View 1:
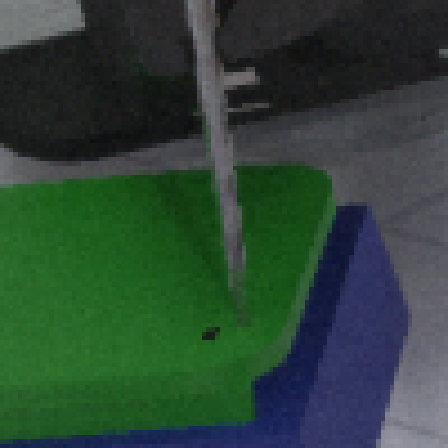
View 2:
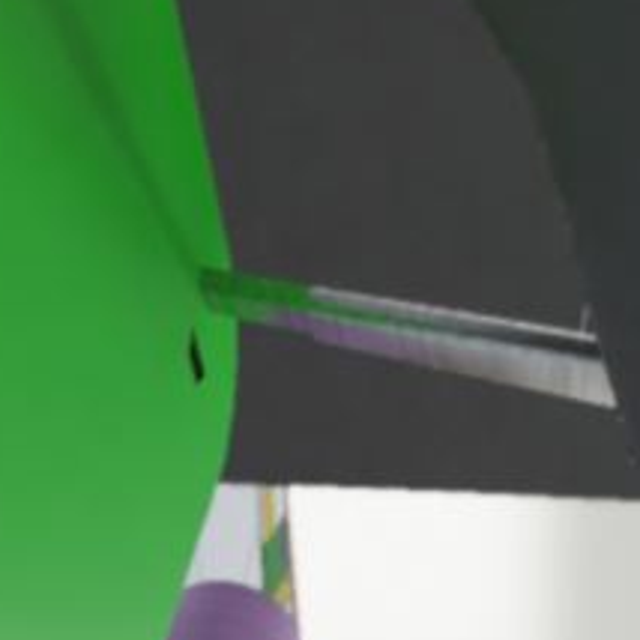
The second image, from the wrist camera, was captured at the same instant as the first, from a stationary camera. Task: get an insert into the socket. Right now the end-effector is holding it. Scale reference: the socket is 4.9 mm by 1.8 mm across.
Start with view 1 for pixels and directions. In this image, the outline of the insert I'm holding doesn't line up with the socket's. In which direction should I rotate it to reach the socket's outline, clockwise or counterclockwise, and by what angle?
Clockwise, 15°.
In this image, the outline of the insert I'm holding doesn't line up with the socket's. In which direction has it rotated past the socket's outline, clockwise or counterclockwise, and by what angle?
Counterclockwise, 15°.
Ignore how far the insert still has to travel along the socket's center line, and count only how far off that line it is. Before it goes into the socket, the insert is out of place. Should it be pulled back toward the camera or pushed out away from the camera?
Pulled back
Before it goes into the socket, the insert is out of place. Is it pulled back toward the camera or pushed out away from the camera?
Pushed out
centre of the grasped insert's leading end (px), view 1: (243, 323)
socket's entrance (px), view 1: (210, 334)
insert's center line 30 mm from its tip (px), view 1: (209, 79)
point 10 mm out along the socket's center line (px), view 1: (198, 255)
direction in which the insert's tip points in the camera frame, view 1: [0.14, 0.88, 0.45]
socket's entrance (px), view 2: (195, 360)
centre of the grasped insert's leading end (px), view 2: (205, 292)
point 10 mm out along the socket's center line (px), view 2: (337, 388)
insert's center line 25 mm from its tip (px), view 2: (562, 363)
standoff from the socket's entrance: 0.1 mm
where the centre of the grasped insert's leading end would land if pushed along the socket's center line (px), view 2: (203, 291)
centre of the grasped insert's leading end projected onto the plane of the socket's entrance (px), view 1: (243, 324)
